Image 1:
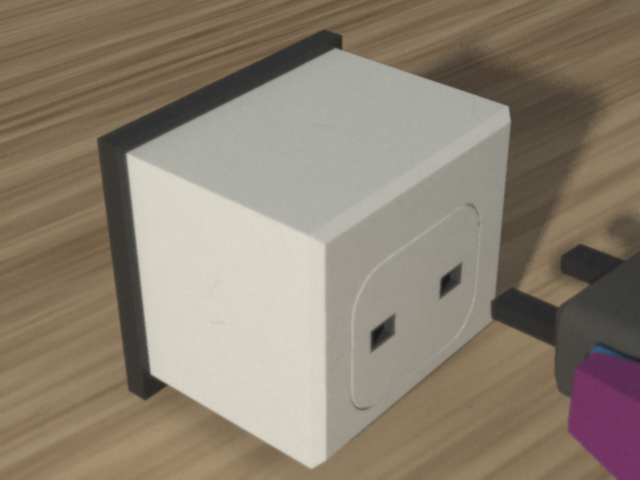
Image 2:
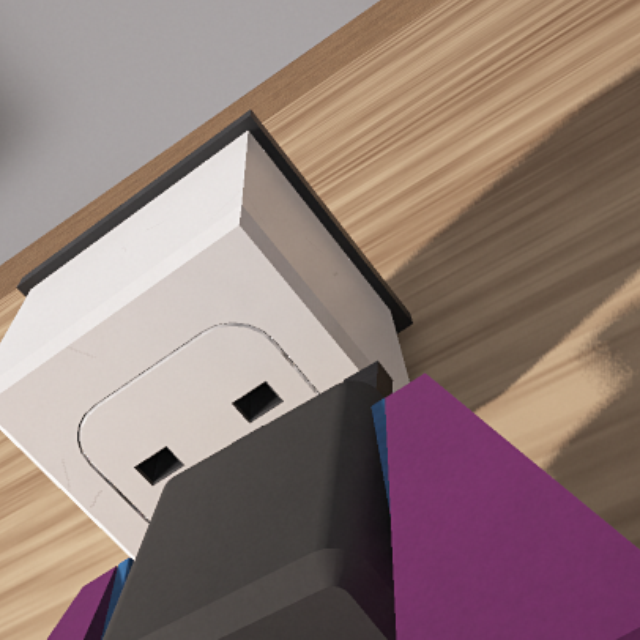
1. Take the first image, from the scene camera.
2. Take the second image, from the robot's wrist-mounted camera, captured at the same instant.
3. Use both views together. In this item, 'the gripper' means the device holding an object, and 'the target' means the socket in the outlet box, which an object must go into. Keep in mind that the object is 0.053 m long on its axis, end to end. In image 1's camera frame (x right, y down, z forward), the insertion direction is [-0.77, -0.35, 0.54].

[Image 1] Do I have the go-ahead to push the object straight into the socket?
No. Tilt the object's tail end 8.2° away from the viewer, pivoting on its tip. Shift the object 14.1 mm toward the bottom of the picture and 16.7 mm toward the viewer. Then guide it straight in.
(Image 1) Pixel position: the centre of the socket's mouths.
[417, 306]
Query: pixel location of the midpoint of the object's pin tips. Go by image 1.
[535, 278]
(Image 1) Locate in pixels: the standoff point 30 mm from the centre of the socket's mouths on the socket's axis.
[554, 369]
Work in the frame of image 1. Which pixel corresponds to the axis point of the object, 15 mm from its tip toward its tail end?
[598, 305]
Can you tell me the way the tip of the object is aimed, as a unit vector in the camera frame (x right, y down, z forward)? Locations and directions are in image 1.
[-0.69, -0.32, 0.65]
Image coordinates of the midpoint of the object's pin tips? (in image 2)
[310, 410]
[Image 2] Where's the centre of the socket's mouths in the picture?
[207, 434]
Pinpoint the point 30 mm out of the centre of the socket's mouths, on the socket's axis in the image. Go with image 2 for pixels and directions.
[194, 557]
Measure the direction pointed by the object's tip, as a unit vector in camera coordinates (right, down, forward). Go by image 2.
[0.14, -0.35, 0.93]
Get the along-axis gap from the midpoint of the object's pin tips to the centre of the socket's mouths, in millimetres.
12.6
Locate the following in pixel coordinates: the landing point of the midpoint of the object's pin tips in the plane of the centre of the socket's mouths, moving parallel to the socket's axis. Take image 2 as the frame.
[307, 368]
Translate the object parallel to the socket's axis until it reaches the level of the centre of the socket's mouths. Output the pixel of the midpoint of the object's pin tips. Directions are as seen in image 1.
[481, 256]
